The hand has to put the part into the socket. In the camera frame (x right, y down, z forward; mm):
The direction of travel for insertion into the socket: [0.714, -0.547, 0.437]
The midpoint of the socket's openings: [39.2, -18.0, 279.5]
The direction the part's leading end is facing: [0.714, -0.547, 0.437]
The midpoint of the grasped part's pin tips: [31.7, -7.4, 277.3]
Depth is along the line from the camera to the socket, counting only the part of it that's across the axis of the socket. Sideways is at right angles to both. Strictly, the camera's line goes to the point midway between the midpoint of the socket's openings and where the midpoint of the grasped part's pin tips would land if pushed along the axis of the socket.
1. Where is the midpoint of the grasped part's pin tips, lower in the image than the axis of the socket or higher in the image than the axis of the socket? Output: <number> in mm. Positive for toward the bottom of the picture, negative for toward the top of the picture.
+3.7
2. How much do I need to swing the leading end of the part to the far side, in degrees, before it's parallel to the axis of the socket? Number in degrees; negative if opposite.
0.0
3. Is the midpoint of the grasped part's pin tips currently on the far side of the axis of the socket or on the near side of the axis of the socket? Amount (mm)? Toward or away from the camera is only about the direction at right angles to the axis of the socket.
3.6 mm to the far side
